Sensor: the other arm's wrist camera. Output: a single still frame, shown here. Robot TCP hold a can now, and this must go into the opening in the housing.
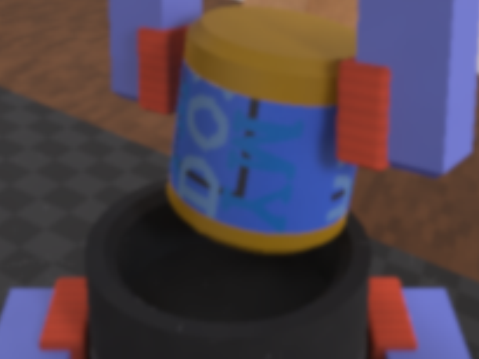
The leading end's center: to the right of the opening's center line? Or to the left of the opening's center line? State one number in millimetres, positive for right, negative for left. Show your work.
Leading end at [255, 206], opening at [227, 238]
Gap along the axis ≈ 2.5 mm
Pushed straight in, it lands at [255, 218]
Its miss has a component of 27.0 px right
Scale that way ≈ 5.74 px/mm
Offset = 27.0 / 5.74 = 4.7 mm
So: 4.7
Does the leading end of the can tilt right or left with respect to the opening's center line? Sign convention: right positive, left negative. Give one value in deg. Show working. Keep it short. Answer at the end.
Leading end at [255, 206]
30 mm back along its center line: [281, 47]
If it were straight, that would be at [257, 45]
The difference has a component of 24.6 px right
At about 6.06 px/mm, that's 24.6 / 6.06 = 4.1 mm
Its back end leans asin(4.1 / 30) = 8° that way, so its leading end points left
So: -8
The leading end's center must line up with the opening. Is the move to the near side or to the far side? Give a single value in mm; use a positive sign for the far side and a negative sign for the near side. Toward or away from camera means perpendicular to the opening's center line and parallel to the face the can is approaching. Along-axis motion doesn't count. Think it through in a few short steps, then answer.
Leading end at [255, 206], opening at [227, 238]
Gap along the axis ≈ 2.5 mm
Pushed straight in, it lands at [255, 218]
Its miss has a component of 19.6 px to the far side
Scale that way ≈ 3.21 px/mm
Offset = 19.6 / 3.21 = 6.1 mm
So: -6.1
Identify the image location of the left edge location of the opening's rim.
[117, 236]
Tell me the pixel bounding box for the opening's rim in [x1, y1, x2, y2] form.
[115, 183, 340, 312]
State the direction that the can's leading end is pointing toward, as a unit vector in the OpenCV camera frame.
[-0.14, 0.95, 0.28]
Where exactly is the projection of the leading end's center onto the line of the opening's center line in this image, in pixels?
[227, 225]
